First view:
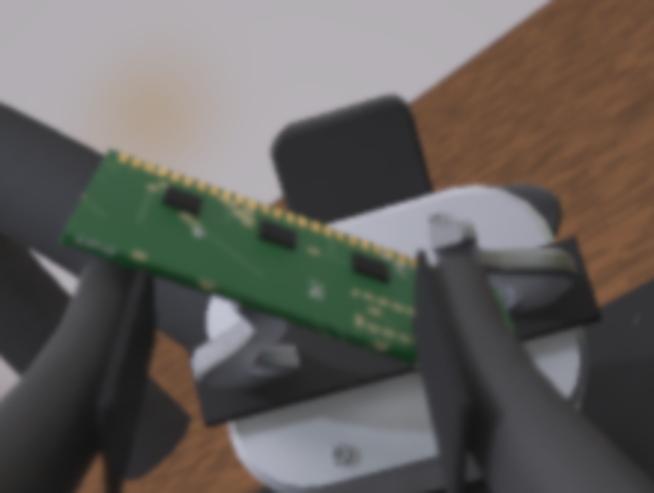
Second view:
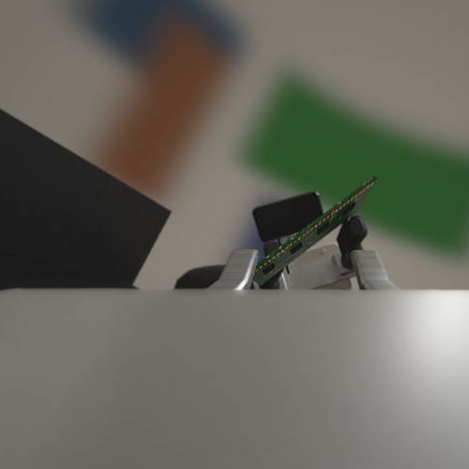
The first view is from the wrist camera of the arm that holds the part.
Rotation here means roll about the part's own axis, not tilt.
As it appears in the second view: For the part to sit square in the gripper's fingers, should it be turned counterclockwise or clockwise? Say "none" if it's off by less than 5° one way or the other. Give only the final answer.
clockwise

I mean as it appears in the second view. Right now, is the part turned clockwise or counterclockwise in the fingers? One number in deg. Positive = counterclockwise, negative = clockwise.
+20.5
